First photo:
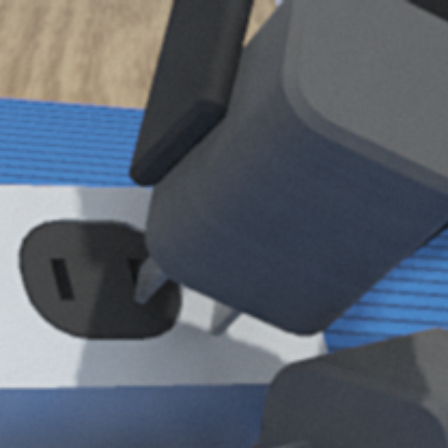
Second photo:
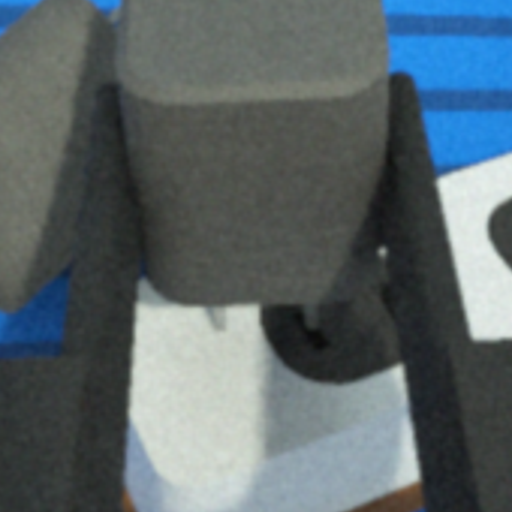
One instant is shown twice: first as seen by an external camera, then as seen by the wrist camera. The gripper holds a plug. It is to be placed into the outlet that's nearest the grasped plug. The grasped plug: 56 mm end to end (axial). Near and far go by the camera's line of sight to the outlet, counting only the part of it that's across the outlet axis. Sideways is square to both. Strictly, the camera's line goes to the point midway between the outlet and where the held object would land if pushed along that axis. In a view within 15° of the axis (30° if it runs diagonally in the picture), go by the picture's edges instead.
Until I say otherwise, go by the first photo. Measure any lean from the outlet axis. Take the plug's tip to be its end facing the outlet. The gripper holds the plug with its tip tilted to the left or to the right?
The tip is tilted to the left.

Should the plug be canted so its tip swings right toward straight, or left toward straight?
Right

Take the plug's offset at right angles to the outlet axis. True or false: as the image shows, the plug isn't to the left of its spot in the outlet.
True

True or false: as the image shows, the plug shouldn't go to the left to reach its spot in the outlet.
False

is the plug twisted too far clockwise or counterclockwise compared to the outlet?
clockwise

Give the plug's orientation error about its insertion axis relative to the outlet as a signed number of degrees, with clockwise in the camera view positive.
24°
